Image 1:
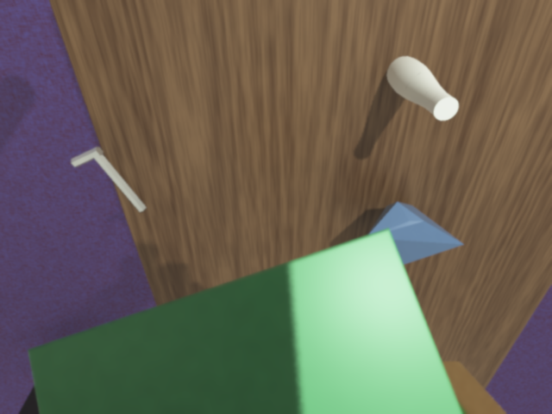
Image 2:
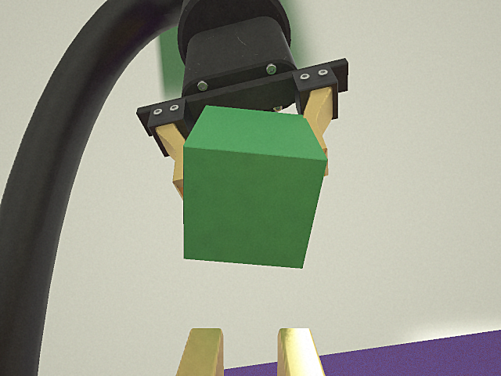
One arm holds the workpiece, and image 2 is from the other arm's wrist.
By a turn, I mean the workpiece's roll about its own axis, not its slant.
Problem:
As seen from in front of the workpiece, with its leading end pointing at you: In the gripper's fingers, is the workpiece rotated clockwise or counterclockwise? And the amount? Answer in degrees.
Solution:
18° clockwise

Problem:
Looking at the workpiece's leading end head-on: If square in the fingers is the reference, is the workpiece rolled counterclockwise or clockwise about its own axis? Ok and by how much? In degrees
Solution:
18° clockwise

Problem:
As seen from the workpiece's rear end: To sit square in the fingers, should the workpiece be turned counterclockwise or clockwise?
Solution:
Clockwise

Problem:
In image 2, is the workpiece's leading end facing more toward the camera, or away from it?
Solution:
Toward

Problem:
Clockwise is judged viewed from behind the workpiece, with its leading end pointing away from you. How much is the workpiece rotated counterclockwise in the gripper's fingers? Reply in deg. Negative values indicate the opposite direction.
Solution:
18
